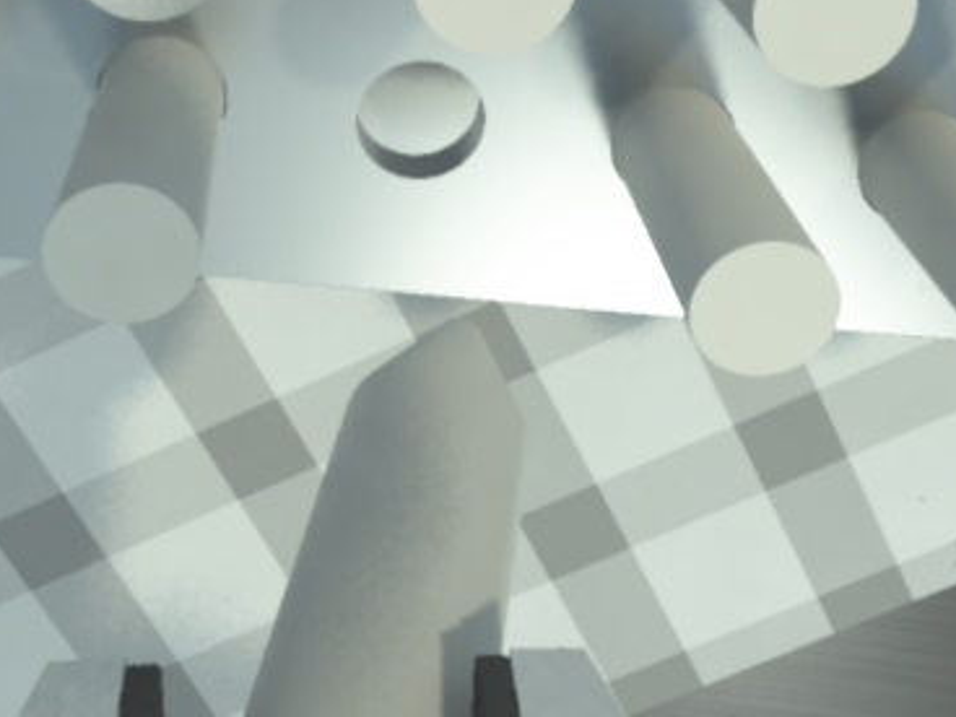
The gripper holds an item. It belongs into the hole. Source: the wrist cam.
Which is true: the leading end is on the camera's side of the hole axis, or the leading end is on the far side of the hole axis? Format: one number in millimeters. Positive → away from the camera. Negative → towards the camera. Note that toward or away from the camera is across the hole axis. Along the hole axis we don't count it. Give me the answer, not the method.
-0.7
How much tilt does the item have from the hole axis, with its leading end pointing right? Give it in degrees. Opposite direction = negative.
14.0
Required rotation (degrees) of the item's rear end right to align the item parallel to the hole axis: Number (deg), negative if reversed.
14.0
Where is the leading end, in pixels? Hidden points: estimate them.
(459, 335)
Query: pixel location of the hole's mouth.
(420, 120)
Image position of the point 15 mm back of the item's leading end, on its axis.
(421, 498)
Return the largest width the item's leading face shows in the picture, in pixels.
43
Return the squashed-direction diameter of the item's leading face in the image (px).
35
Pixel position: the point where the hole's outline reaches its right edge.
(484, 110)
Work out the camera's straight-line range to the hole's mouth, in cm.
12.4 cm
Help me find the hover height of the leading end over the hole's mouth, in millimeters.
34.1
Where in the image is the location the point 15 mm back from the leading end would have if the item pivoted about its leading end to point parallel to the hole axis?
(487, 493)
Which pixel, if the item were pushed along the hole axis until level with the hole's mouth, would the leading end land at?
(421, 113)
